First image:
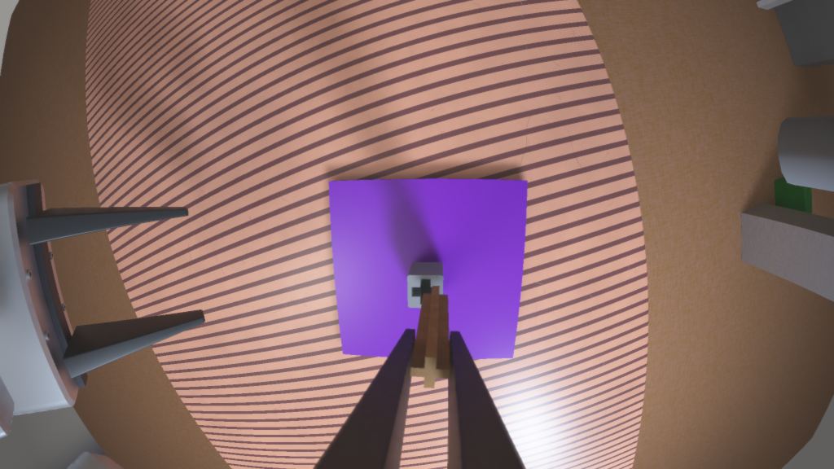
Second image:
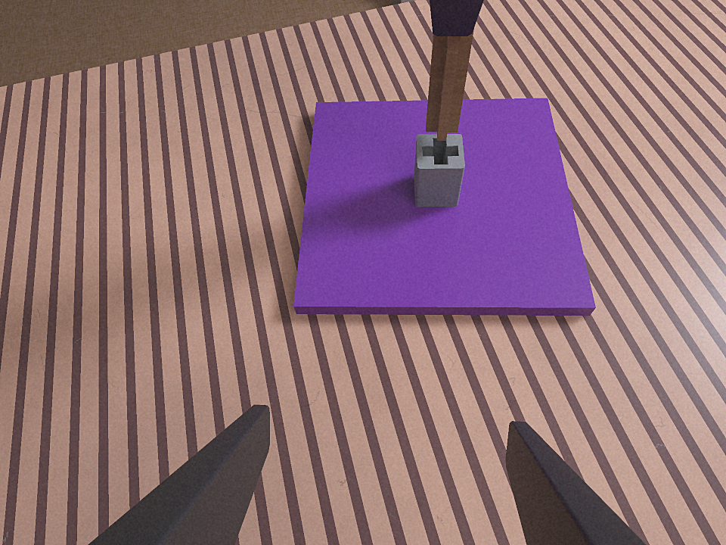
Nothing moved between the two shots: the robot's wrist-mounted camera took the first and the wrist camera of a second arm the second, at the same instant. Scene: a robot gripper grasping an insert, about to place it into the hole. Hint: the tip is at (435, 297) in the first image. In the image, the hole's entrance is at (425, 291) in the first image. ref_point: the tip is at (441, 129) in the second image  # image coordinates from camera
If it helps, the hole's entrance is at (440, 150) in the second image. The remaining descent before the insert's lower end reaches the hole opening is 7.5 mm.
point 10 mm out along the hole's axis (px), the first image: (424, 298)
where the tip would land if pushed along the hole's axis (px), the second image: (440, 141)
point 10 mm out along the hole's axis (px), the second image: (442, 134)
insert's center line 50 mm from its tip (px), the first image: (432, 340)
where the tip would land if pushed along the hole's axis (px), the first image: (435, 292)
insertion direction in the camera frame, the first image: [0.07, -0.22, 0.97]
